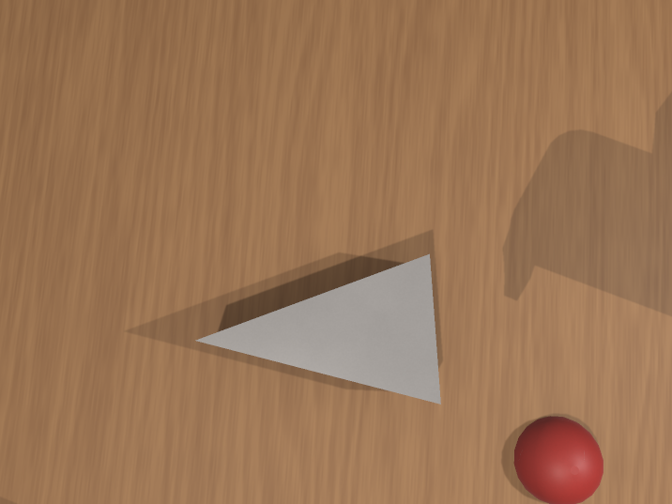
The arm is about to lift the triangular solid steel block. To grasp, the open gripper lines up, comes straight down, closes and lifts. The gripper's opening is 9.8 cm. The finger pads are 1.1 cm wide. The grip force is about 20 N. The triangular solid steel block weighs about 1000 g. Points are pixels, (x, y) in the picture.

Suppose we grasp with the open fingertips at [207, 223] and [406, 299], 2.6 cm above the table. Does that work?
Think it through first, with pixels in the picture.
Way in: a finger hits the triangular solid steel block at [407, 309].
Answer: No.
